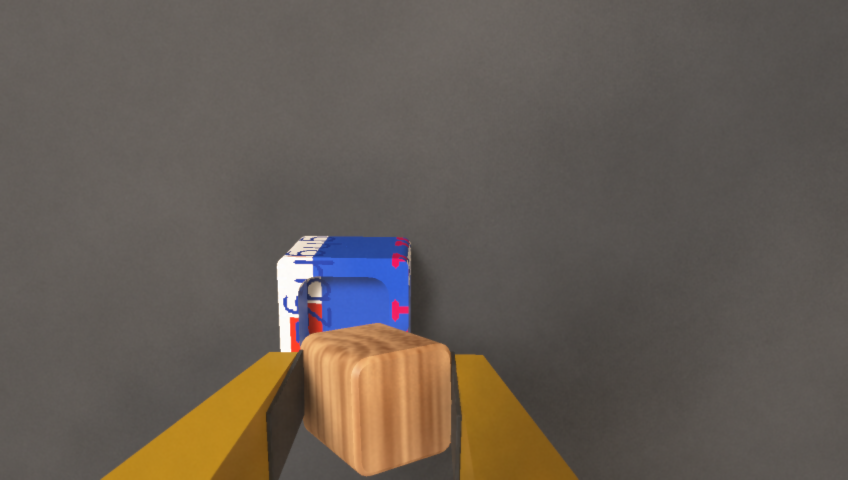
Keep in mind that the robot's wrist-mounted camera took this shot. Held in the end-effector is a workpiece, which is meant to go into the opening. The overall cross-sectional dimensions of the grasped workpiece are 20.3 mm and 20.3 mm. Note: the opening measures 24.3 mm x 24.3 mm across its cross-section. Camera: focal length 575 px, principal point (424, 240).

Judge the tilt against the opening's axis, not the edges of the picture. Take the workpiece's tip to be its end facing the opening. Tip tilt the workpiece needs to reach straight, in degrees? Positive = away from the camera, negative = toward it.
-21°
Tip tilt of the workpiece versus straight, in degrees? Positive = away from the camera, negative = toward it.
+21°
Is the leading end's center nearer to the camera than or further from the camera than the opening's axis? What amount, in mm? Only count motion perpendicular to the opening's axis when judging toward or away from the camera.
Nearer, 3 mm
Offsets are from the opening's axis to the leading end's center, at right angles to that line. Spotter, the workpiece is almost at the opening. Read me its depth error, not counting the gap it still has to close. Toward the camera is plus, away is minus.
+3 mm
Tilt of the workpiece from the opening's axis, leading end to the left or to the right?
Left
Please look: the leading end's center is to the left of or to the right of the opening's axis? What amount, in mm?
Right, 5 mm
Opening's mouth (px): (343, 320)
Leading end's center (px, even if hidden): (346, 375)
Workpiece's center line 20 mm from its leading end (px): (395, 402)
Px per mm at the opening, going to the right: 3.7
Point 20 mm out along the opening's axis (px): (332, 350)
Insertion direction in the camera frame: [0.00, -0.22, 0.98]
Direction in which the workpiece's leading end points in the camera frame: [-0.55, -0.04, 0.83]
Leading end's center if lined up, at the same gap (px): (319, 381)
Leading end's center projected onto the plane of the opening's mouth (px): (364, 315)
